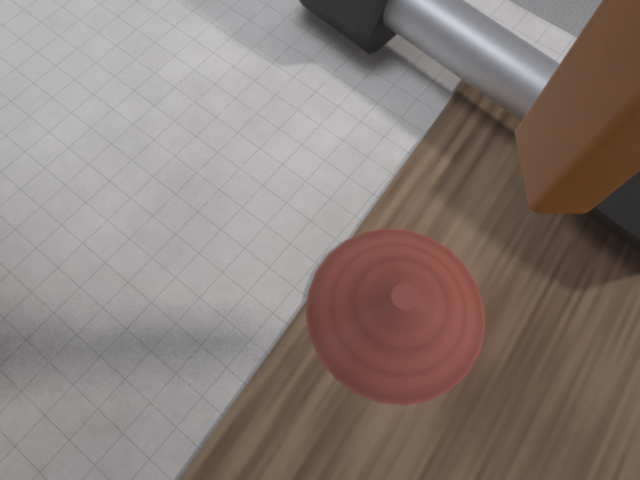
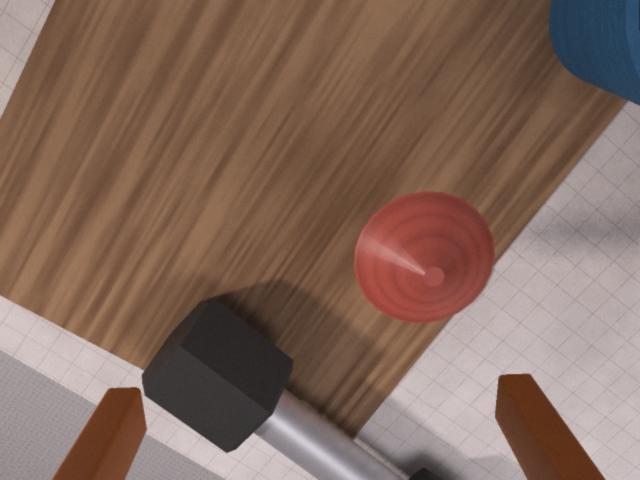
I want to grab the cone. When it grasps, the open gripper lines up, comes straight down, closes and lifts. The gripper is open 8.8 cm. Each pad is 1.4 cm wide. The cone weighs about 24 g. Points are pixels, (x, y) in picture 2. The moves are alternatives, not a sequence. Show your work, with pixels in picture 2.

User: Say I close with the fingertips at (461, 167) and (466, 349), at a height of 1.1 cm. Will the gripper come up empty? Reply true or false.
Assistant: Way in: clear.
The fingers overlap it by 0.6 cm from their tips.
They meet a corner or a slope.
That's too steep for friction to hold.
Answer: true

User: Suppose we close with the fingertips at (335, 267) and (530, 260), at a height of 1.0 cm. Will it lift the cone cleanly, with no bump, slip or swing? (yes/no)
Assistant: Way in: clear.
The fingers overlap it by 1.0 cm from their tips.
They meet a corner or a slope.
That's too steep for friction to hold.
Answer: no
